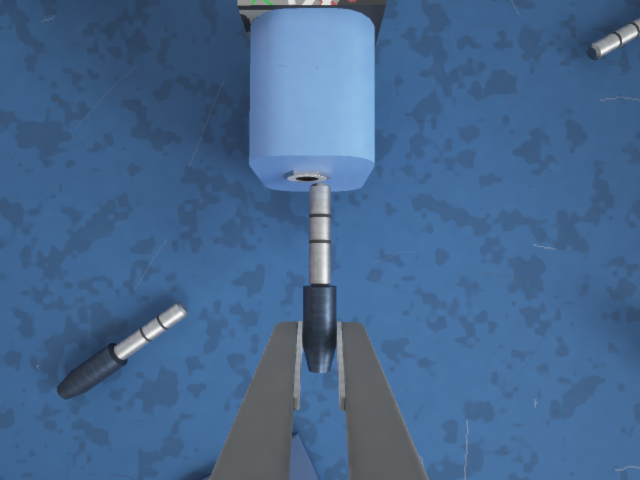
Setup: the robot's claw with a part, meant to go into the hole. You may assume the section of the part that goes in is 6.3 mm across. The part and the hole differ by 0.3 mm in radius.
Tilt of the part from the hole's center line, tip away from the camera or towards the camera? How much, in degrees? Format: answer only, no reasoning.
0°
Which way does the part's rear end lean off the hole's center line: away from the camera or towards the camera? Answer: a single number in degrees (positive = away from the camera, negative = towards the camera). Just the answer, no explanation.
0
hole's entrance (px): [307, 178]
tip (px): [320, 184]
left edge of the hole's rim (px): [295, 178]
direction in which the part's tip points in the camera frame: [0.00, -1.00, 0.04]
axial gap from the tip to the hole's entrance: 1.7 mm
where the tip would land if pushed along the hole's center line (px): [320, 178]
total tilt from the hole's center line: 0°
